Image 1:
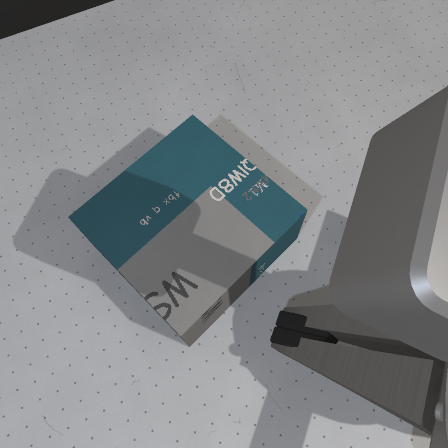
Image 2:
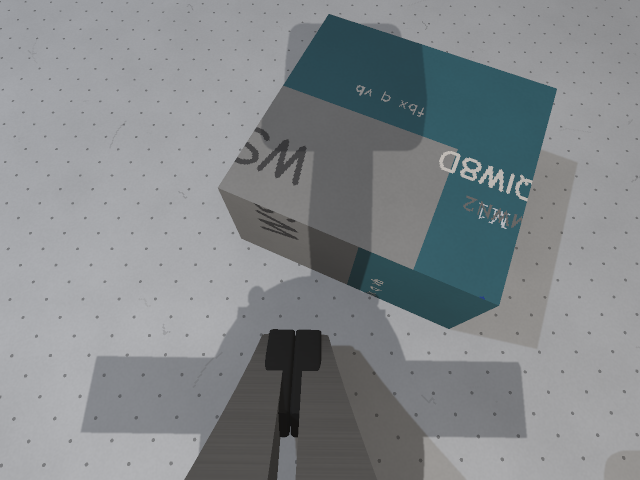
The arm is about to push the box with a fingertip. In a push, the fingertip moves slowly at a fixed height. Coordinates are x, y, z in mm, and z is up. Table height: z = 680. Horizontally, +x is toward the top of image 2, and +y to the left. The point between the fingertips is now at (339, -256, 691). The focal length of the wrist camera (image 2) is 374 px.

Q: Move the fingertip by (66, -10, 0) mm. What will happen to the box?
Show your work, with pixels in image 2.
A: The push goes from (295, 341) to (329, 149).
In image 2, it goes mostly up.
The center of mass is at (387, 169). Projected to the push's height, it's at (384, 178).
The push's line passes left of the center of mass.
Pushing up, left of the center of mass, turns it clockwise.
Answer: It slides, and turns clockwise by about 25° (seen from above).

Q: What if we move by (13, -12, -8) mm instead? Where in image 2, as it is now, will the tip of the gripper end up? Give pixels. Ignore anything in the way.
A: (333, 302)

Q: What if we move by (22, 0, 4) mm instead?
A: (297, 264)
